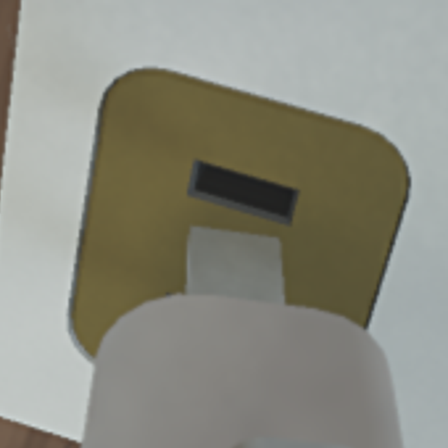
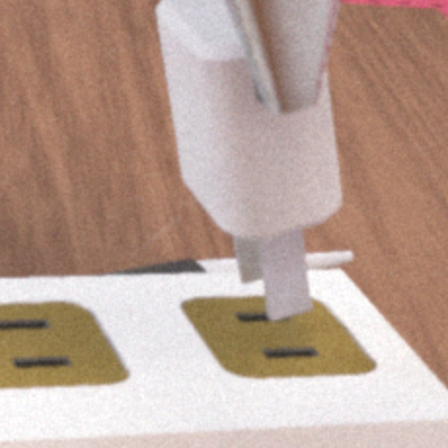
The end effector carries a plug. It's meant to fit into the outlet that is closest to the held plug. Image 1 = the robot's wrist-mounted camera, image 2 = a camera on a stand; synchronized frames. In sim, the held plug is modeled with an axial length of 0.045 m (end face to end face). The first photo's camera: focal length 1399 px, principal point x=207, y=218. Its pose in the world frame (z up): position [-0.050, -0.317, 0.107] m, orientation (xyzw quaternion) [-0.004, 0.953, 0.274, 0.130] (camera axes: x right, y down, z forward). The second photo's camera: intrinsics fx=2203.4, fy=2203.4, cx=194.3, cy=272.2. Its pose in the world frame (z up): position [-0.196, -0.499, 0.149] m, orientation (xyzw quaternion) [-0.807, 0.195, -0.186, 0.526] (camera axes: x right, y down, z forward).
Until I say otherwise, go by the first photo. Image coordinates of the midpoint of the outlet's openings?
x=226, y=260

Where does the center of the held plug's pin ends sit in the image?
x=218, y=308

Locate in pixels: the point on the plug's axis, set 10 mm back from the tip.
x=218, y=399

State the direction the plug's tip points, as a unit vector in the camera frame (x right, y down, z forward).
[0.00, -0.55, 0.83]

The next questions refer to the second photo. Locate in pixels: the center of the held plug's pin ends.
x=275, y=296

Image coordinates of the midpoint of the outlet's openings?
x=276, y=334

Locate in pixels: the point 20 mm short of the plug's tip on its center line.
x=258, y=172

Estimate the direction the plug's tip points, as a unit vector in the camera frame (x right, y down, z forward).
[0.14, 0.88, 0.46]

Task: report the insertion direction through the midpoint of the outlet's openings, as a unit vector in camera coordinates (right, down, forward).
[-0.09, 0.92, 0.38]

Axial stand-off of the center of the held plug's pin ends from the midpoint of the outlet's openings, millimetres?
6 mm

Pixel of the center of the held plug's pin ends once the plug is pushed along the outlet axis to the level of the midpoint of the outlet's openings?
x=271, y=334

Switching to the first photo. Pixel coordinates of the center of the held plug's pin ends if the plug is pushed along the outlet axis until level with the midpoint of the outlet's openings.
x=237, y=263

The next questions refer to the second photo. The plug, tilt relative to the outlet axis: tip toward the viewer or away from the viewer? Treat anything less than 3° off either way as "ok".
away

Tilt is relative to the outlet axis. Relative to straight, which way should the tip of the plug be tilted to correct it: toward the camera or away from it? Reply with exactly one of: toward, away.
toward

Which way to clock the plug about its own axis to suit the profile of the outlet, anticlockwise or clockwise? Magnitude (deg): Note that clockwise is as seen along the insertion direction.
clockwise, 1°

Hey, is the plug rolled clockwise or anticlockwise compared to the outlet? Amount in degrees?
anticlockwise, 1°

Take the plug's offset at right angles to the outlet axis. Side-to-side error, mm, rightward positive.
-1 mm

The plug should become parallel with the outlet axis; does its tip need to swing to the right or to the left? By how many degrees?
left, 13°

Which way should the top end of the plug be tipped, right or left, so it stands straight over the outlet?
It should be tipped right.

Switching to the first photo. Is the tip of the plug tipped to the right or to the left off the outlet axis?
left
